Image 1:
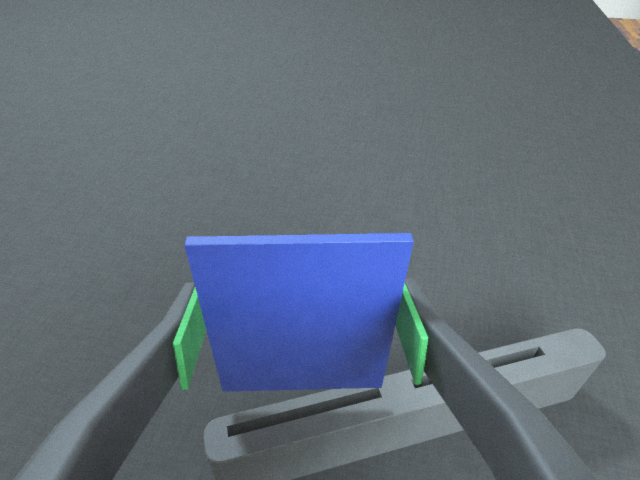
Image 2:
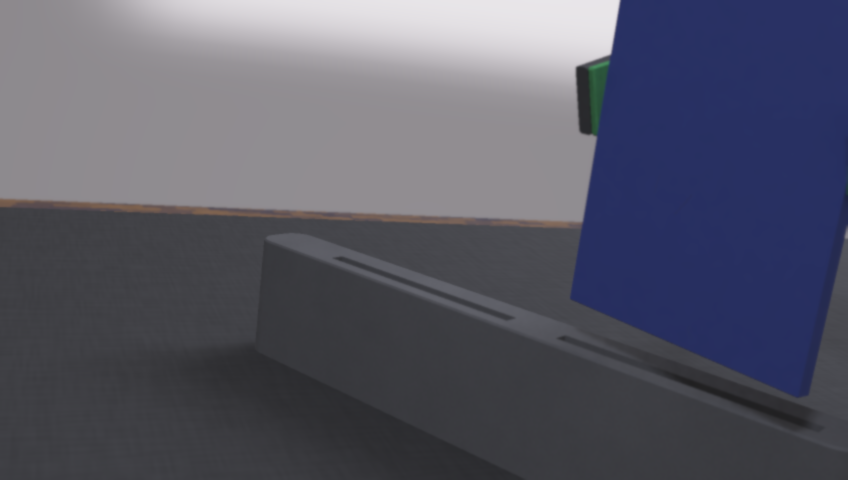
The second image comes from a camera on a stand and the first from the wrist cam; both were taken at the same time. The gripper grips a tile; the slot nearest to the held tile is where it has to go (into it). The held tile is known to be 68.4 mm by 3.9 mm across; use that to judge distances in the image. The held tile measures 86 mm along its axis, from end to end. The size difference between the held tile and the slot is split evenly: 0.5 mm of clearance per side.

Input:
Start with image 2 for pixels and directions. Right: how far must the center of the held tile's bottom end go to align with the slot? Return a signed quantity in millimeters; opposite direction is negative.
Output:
2
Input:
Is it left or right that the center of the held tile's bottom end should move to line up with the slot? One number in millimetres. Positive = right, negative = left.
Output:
2
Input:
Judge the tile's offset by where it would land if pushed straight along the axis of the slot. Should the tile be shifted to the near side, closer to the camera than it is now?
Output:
No
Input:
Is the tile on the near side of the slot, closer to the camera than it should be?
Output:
Yes
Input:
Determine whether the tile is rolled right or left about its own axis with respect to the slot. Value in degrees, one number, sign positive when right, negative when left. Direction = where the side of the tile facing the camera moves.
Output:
-14
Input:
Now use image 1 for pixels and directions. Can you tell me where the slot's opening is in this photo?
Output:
(306, 411)
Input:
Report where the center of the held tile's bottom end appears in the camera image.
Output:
(302, 385)
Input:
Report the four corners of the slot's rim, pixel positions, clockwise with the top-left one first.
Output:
(226, 426), (378, 387), (382, 397), (228, 437)
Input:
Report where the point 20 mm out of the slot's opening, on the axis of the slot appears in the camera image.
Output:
(306, 387)
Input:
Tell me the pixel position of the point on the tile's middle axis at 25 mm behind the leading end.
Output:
(301, 353)
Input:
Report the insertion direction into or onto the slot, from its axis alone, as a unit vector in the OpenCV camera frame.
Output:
[0.00, 0.74, 0.68]
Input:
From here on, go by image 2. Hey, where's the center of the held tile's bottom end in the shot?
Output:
(675, 342)
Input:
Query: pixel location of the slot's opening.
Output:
(679, 379)
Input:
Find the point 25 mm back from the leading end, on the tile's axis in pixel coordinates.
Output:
(695, 240)
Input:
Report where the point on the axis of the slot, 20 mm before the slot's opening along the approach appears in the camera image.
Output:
(694, 301)
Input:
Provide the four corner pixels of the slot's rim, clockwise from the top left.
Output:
(555, 338), (565, 335), (825, 427), (818, 432)
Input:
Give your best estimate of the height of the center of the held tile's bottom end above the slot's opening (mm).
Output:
11 mm
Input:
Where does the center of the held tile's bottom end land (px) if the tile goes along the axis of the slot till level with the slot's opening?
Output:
(667, 384)
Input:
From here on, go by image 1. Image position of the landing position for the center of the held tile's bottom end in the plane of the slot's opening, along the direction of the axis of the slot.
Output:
(302, 398)
